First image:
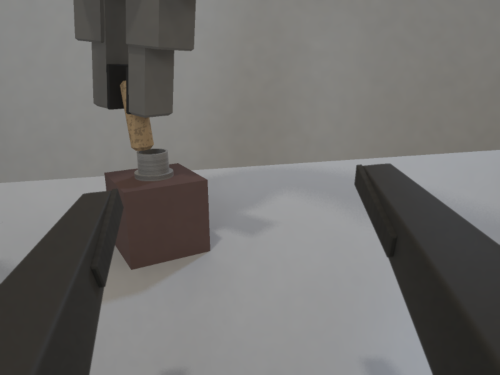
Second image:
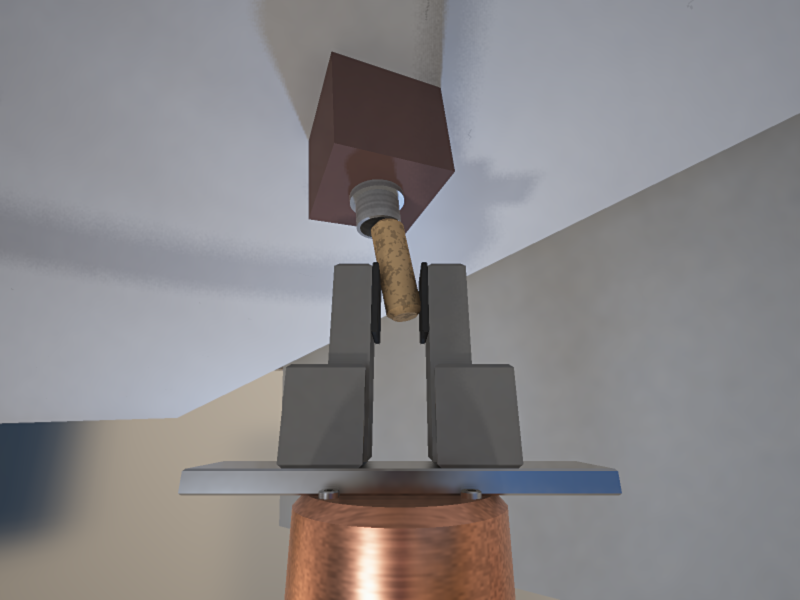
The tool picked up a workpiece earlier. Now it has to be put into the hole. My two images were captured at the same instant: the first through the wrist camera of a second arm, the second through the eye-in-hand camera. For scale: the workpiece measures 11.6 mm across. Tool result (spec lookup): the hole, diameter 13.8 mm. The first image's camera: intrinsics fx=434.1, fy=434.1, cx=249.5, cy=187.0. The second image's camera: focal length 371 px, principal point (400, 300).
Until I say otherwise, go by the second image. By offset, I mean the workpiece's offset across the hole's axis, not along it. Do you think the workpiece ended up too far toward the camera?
Yes
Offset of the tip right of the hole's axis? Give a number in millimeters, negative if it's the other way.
3
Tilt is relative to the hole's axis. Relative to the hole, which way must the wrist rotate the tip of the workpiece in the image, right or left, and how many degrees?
Right, 6 degrees
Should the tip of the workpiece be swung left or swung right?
It should be swung right.
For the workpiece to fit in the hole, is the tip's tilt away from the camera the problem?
Yes
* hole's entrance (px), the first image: (152, 151)
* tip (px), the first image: (143, 149)
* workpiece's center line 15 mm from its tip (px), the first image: (138, 120)
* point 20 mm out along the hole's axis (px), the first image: (149, 113)
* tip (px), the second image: (386, 225)
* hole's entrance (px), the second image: (379, 227)
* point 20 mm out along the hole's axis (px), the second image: (382, 277)
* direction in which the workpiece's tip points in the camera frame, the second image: [-0.18, -0.91, 0.38]
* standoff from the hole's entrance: 1 mm
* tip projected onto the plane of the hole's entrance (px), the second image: (386, 221)
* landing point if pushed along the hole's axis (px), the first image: (143, 152)
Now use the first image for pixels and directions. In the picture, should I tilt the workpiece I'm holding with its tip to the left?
Yes
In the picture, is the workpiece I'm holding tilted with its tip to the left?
No
